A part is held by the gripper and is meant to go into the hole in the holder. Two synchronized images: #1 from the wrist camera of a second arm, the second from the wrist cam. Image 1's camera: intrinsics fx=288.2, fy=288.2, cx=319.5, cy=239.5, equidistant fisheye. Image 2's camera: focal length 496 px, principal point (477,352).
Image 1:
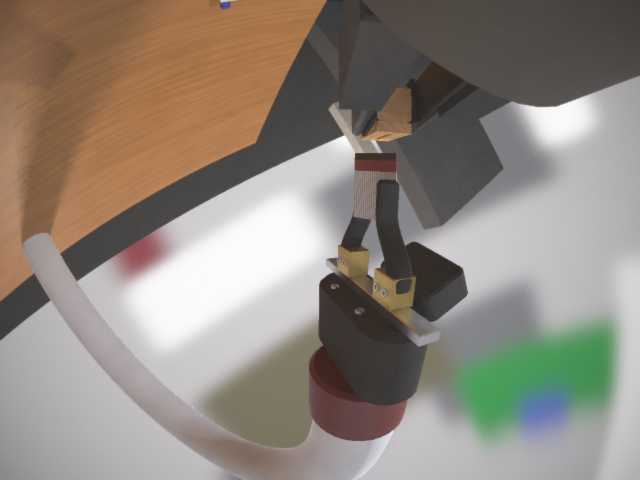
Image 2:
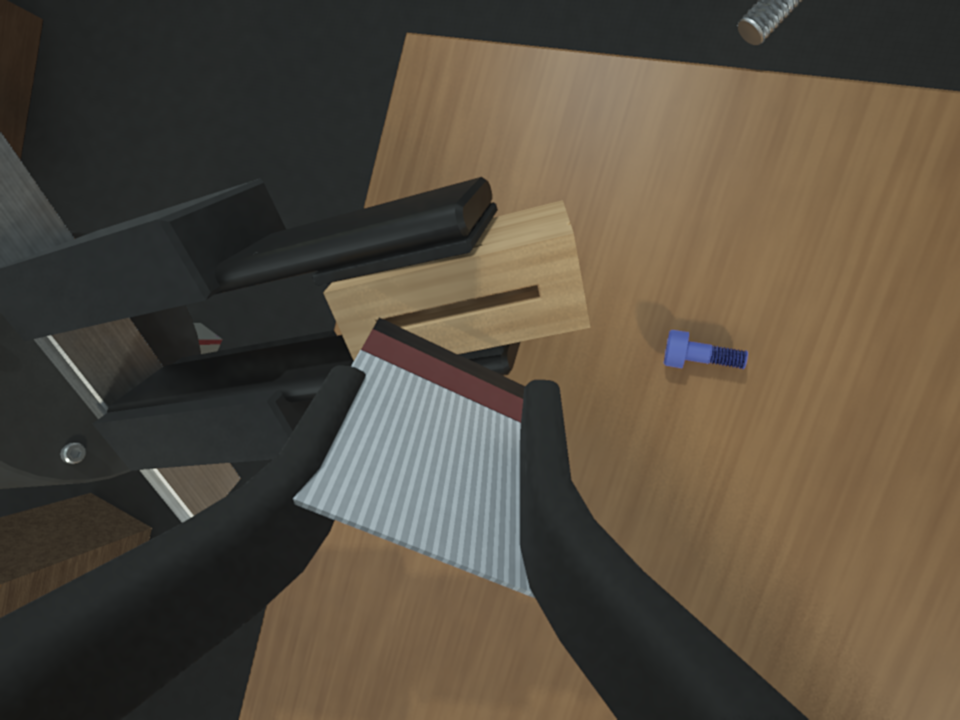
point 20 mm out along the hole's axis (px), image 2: (440,372)
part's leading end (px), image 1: (375,152)

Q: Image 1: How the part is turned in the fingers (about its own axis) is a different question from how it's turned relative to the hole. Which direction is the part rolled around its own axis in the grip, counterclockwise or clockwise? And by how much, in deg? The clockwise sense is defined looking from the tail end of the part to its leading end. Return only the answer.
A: 25° clockwise
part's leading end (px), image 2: (456,356)

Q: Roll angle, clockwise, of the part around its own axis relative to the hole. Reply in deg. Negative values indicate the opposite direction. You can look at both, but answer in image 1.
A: +42

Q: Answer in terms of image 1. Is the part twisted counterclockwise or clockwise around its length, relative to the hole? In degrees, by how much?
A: 42° clockwise

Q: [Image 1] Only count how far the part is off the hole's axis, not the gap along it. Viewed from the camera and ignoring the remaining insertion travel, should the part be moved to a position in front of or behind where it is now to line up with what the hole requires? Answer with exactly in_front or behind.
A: behind

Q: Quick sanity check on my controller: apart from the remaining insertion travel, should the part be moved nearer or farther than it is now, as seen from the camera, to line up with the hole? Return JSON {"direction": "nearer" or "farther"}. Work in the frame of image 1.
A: {"direction": "farther"}
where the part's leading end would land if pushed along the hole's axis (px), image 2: (462,331)
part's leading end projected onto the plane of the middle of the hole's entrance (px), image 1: (375,136)
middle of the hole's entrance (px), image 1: (382,136)
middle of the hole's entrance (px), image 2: (456,310)
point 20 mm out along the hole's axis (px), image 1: (382,173)

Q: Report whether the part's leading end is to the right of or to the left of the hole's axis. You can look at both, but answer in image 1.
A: left

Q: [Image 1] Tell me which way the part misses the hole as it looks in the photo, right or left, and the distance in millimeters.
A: Left, 3.9 millimeters
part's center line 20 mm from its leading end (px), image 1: (374,190)
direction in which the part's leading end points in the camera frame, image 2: [0.07, -0.50, 0.86]
